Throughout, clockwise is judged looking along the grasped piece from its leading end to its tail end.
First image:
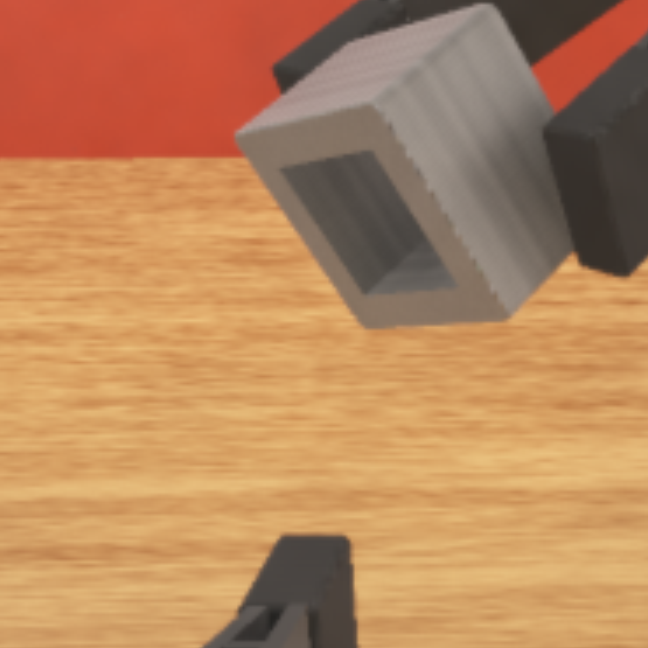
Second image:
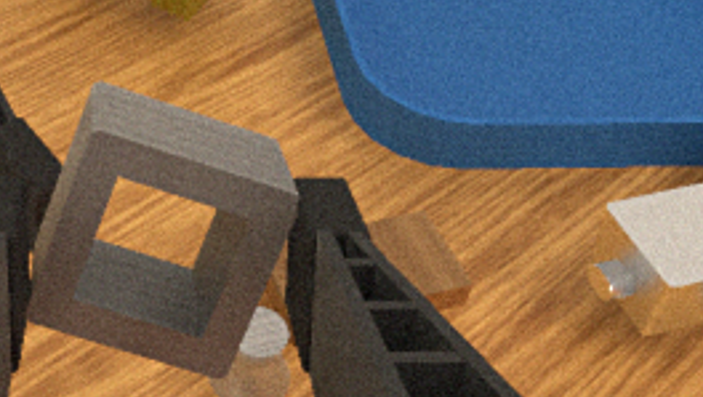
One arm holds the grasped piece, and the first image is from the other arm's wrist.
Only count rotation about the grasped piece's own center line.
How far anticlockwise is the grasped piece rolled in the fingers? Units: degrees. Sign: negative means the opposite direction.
20
